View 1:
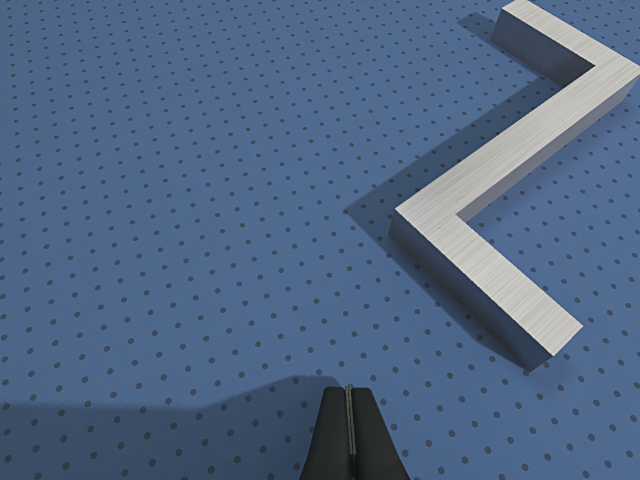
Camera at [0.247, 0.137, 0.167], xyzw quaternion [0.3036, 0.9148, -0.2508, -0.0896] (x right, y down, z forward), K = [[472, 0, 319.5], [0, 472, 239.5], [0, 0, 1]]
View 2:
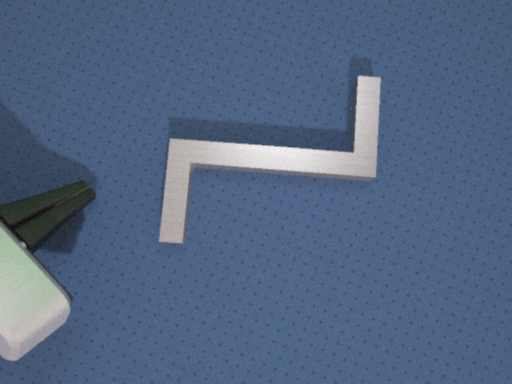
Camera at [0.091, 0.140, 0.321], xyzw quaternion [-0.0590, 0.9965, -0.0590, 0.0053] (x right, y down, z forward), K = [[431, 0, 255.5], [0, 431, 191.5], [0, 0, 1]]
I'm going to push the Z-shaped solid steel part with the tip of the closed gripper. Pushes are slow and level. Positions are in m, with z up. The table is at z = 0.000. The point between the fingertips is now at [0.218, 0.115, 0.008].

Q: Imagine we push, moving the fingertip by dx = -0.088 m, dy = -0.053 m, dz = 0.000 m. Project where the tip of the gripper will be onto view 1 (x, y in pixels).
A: [431, 170]

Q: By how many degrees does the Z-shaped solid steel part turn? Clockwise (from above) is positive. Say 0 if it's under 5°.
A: 10

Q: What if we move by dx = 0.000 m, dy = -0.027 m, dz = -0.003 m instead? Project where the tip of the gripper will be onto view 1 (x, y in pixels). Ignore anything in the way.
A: [299, 336]
